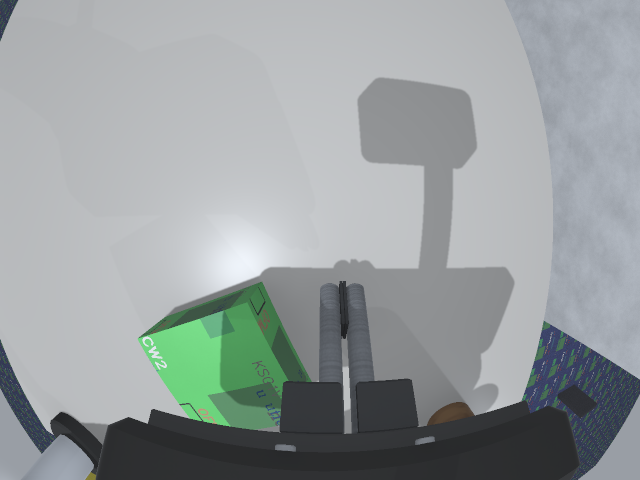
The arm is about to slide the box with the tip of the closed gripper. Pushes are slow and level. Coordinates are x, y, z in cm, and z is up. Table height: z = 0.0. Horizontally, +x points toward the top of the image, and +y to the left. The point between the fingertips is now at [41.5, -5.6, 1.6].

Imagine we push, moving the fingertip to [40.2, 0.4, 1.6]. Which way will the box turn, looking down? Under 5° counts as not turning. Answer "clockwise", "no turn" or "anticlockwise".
anticlockwise
